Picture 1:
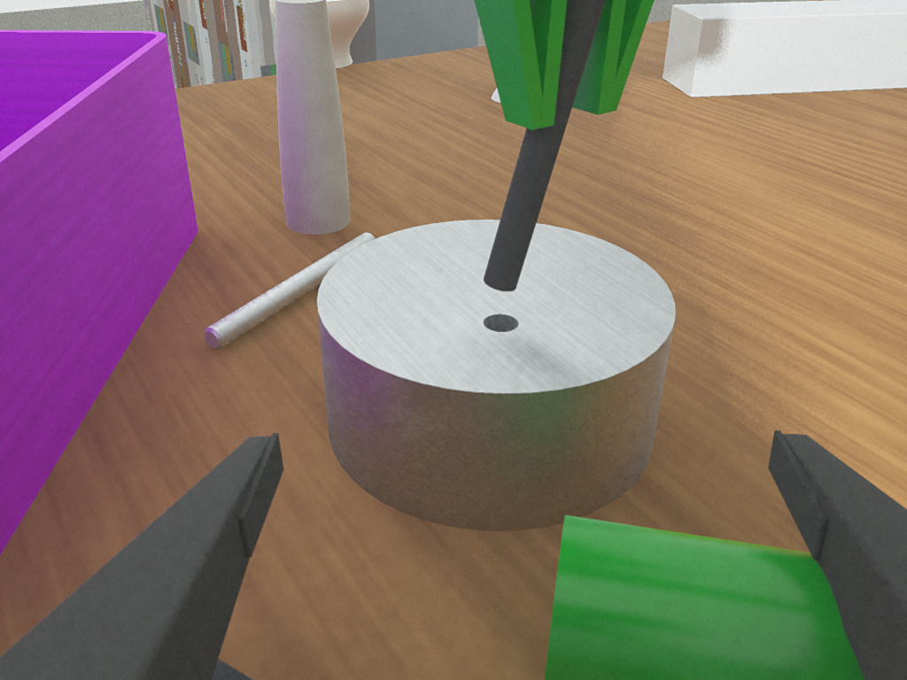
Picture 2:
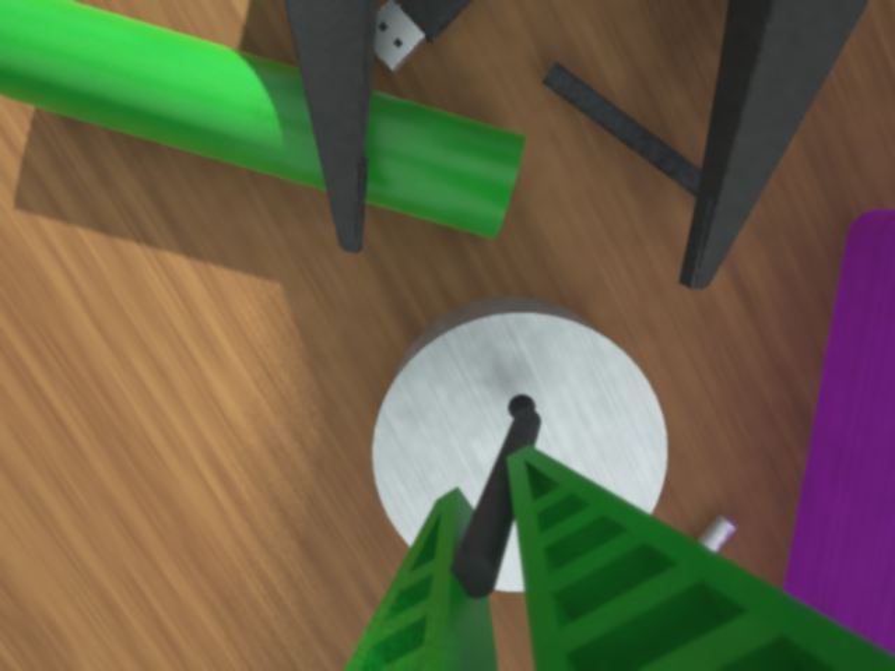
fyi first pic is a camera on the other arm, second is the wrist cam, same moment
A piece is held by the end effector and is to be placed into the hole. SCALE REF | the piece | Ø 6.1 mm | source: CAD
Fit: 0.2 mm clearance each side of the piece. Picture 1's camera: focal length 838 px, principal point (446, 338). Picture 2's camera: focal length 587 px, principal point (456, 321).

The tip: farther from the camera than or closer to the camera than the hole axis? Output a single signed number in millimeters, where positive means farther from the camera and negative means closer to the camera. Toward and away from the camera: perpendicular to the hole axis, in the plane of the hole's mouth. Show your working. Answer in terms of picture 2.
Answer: Picture 2: tip at (527, 421), hole at (521, 407)
Picture 1: tip at (499, 283), hole at (500, 322)
Let g be the gap along the axis, d the offset away from picture 2's camera, and s the offset to the right in picture 2
s ≈ 0.3 mm
In picture 2 it looks 3.1 mm out along the axis: 0.33 g + 0.95 d = 3.1
In picture 1 it looks 7.1 mm out along the axis: 0.86 g + 0.46 d - 0.22 s = 7.1
Solving: g = 8.1 mm, d = 0.5 mm
=> 0.5

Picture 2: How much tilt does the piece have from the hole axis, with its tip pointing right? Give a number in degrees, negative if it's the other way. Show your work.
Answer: Tip at (527, 421)
50 mm back along its center line: (484, 544)
If it were straight, that would be at (567, 546)
The difference has a component of 79.7 px left
At about 7.34 px/mm, that's 79.7 / 7.34 = 10.9 mm
Its back end leans asin(10.9 / 50) = 13° that way, so its tip points right
=> 13
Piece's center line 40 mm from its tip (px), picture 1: (566, 59)
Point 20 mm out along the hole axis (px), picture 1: (505, 222)
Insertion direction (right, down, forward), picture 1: [-0.01, 0.85, 0.53]
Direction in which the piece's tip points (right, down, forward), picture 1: [-0.23, 0.84, 0.49]
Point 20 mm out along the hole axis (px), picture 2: (531, 439)
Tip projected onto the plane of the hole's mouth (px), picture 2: (523, 409)
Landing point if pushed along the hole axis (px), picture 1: (498, 321)
